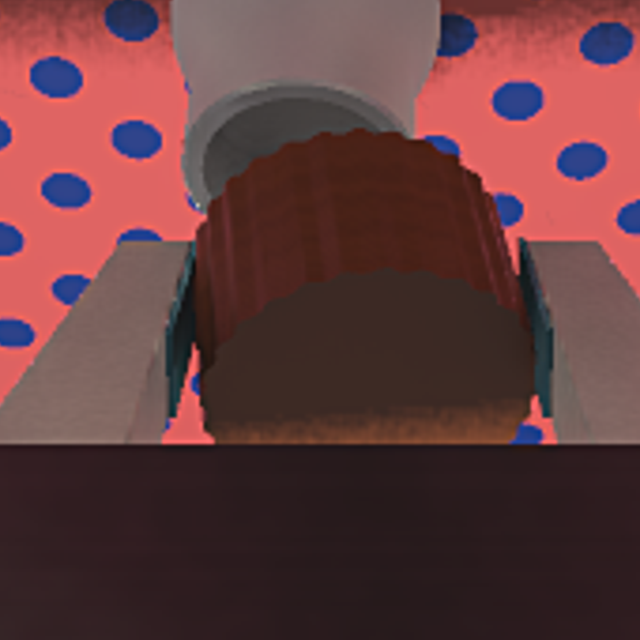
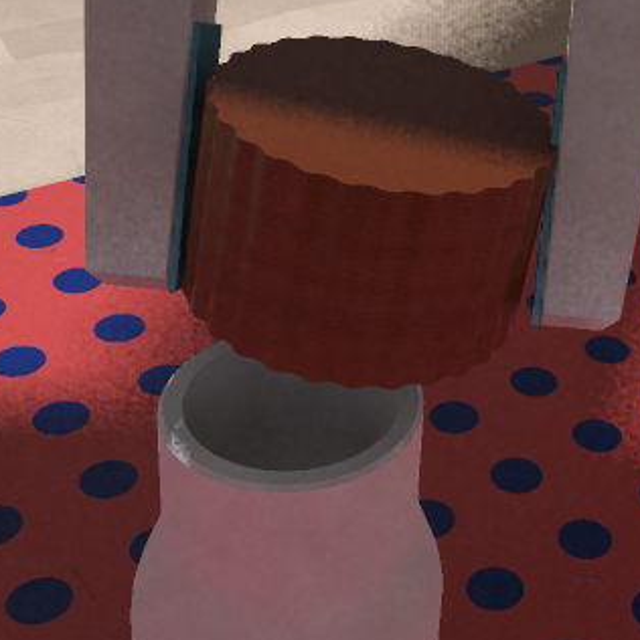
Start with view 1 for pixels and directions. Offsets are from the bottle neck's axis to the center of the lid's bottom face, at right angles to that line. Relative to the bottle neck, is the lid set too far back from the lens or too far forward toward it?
Too far forward toward the lens, 1.1 mm.
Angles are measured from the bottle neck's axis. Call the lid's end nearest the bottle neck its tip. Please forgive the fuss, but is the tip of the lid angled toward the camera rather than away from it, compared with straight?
No
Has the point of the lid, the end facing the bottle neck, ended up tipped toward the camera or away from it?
Away from it
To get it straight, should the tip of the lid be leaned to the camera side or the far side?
Lean it 4° to the camera side.
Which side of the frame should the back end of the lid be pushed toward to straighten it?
Left
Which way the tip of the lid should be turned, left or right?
It should be turned to the right.
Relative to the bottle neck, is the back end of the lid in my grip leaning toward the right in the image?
Yes
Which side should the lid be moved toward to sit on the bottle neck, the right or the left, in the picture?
left
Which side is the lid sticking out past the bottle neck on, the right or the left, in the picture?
right
